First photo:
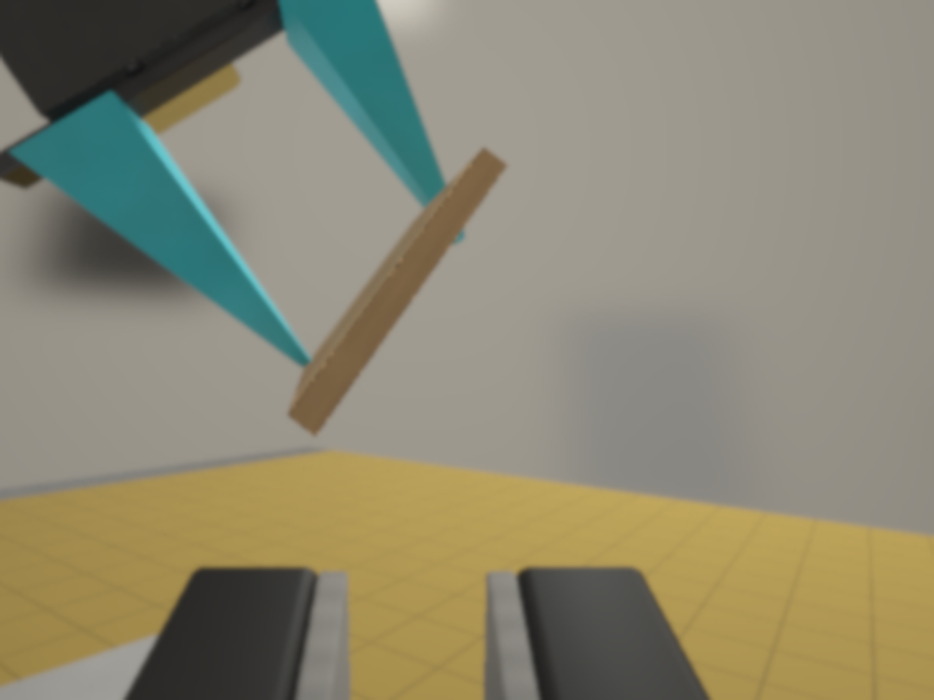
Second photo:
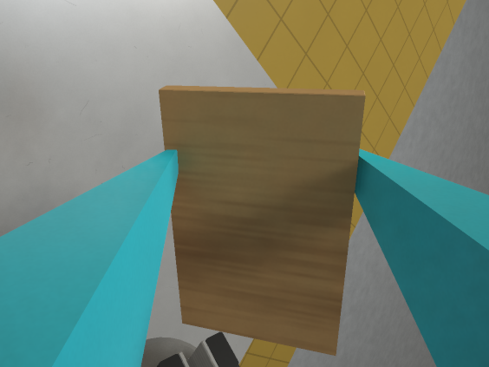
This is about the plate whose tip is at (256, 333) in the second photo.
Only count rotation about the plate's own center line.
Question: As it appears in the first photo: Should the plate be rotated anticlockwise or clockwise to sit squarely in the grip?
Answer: Clockwise
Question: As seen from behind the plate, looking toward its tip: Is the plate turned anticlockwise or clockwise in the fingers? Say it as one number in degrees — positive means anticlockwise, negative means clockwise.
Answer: -15
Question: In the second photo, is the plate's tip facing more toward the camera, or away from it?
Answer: Away
